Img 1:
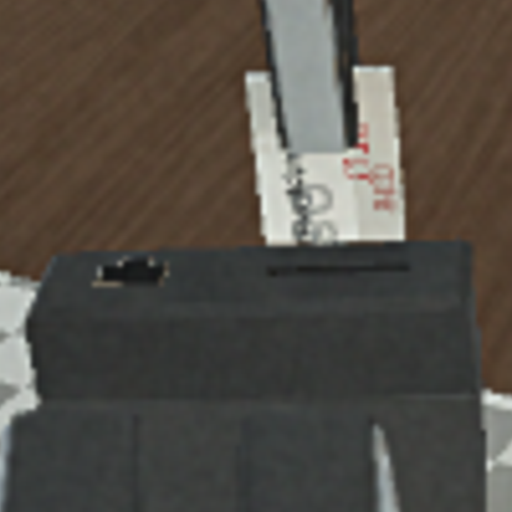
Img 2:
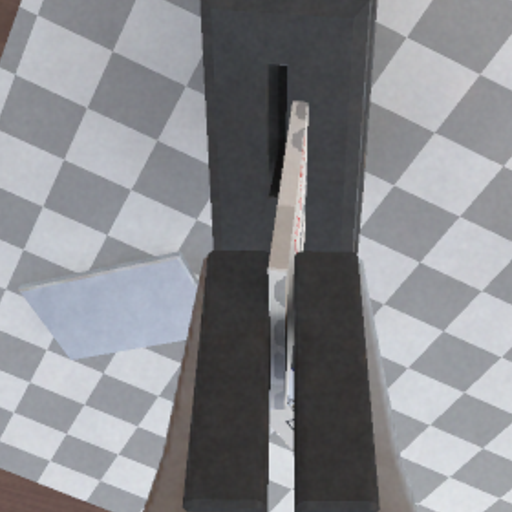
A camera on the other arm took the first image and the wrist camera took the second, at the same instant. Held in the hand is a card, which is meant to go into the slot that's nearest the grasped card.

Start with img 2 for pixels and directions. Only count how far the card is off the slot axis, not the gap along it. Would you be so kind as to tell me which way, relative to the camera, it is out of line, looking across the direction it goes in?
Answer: Toward the camera
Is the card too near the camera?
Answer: Yes
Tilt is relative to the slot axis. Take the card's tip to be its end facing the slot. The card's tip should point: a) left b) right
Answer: b
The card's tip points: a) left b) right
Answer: a
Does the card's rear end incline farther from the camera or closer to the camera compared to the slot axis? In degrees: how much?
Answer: 0 degrees
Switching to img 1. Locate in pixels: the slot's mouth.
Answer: (340, 268)
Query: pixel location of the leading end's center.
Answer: (335, 239)
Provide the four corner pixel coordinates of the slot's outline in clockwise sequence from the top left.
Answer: (271, 266), (410, 262), (409, 270), (269, 274)
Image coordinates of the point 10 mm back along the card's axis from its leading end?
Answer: (330, 188)
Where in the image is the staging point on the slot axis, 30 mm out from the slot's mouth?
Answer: (325, 113)
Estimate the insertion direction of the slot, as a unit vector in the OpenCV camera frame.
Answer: [0.12, 0.90, 0.42]
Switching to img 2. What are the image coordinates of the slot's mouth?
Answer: (277, 135)
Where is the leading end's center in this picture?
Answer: (299, 170)
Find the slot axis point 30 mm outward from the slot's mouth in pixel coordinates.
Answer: (244, 279)
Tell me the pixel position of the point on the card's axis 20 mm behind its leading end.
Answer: (286, 270)
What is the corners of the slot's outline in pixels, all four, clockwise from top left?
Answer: (267, 65), (286, 66), (285, 199), (268, 197)
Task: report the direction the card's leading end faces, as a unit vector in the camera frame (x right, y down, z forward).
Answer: [0.10, -0.59, 0.80]
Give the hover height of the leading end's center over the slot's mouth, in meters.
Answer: 0.008
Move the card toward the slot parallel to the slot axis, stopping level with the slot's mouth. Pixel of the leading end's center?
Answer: (305, 136)
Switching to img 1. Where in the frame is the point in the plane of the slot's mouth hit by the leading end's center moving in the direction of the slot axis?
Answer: (339, 280)
